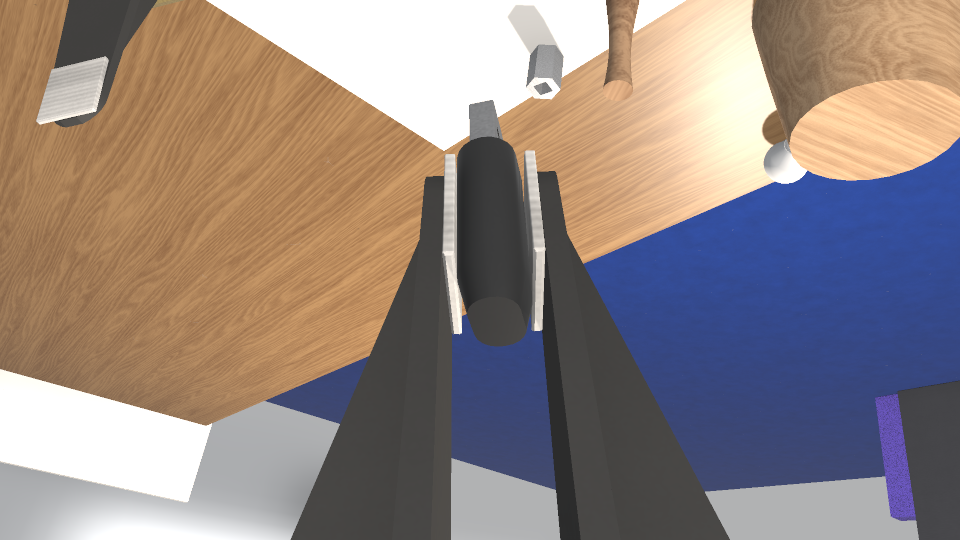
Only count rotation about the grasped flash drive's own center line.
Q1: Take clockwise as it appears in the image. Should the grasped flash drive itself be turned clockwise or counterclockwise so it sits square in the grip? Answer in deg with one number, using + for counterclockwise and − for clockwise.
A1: -10
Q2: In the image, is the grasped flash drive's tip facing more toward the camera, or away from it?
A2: away
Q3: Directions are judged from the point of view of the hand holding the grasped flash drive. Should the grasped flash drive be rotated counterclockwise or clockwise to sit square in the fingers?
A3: clockwise
